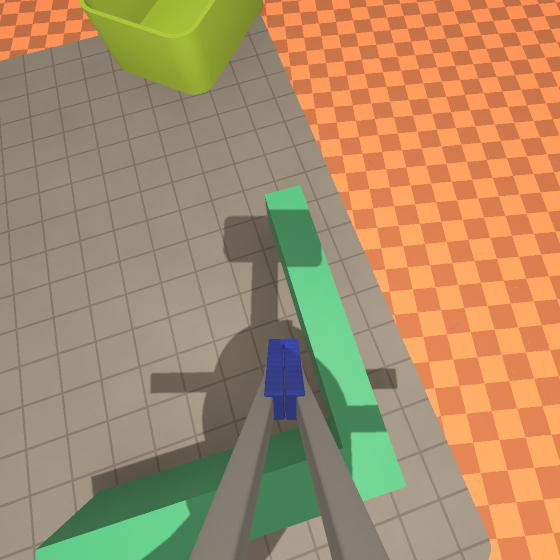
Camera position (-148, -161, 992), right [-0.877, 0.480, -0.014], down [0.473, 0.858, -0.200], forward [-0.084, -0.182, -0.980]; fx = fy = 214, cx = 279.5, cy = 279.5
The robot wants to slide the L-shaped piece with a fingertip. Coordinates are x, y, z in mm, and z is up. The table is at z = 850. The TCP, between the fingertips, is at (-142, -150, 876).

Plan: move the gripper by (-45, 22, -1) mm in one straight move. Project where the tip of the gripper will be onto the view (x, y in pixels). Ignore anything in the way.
(378, 343)

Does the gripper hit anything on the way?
Yes
